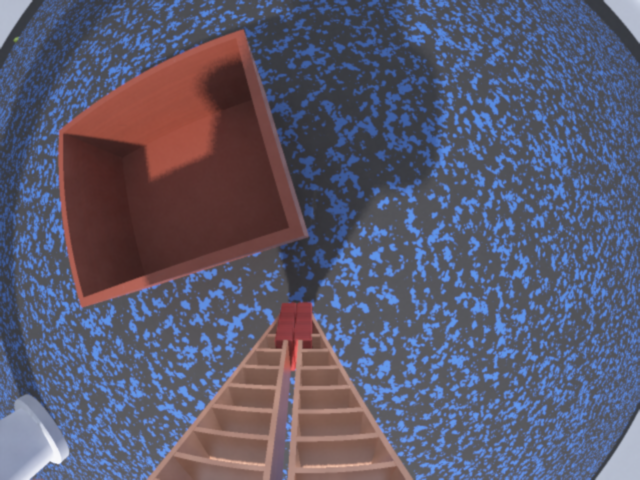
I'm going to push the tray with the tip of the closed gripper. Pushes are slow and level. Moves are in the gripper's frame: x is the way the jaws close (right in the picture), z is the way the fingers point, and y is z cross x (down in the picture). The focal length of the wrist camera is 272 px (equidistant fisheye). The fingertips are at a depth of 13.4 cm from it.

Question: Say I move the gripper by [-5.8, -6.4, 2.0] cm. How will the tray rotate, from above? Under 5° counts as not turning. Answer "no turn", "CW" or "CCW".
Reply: no turn
